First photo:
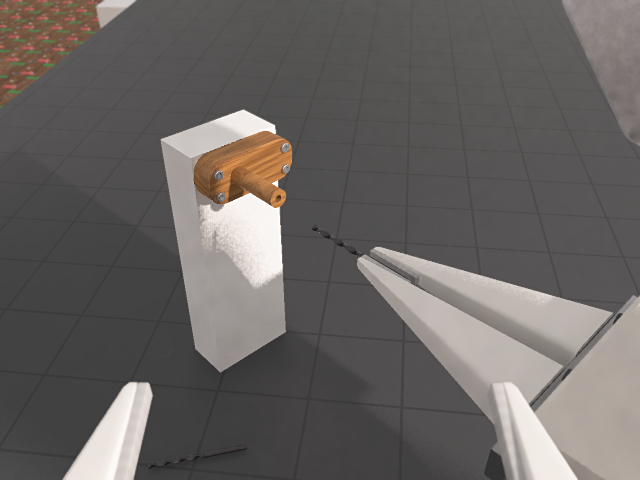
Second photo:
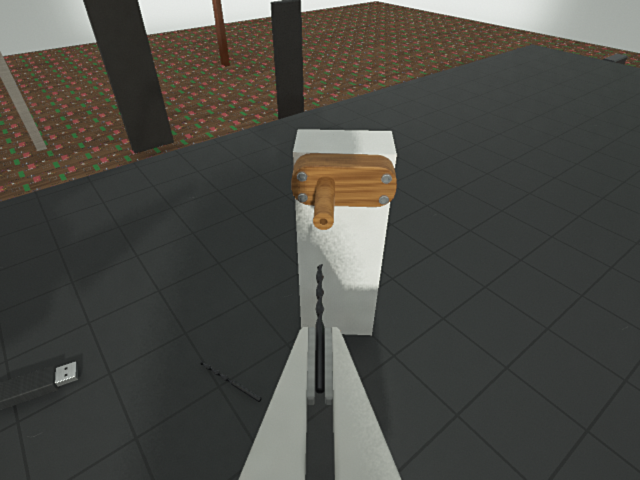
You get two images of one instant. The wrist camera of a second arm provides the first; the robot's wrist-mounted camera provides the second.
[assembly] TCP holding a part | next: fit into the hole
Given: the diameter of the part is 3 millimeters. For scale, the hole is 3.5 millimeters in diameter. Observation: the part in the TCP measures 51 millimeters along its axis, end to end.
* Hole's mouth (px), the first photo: [278, 198]
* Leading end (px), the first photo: [313, 226]
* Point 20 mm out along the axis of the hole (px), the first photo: [307, 216]
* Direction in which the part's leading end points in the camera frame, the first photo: [-0.71, -0.43, 0.56]
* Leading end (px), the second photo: [320, 266]
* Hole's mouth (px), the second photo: [323, 221]
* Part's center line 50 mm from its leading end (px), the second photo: [320, 388]
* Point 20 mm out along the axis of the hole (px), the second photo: [321, 252]
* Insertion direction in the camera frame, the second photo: [0.05, -0.64, 0.77]
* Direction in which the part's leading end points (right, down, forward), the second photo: [0.00, -0.66, 0.75]
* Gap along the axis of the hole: 24.2 mm
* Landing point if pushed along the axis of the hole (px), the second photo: [322, 227]
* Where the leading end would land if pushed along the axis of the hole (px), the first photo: [278, 204]
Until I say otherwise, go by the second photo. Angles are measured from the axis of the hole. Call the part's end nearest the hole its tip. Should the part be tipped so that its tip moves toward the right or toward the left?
Its tip should move toward the right.
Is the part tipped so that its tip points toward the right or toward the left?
Its tip points toward the left.
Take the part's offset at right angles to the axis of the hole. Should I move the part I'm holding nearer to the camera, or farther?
I should move it nearer.
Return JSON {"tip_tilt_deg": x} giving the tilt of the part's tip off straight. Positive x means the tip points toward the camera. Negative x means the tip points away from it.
{"tip_tilt_deg": 1.8}
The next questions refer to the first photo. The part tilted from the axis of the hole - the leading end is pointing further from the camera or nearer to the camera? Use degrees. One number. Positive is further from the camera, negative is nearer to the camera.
-3.2
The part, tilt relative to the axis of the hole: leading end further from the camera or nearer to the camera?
Nearer
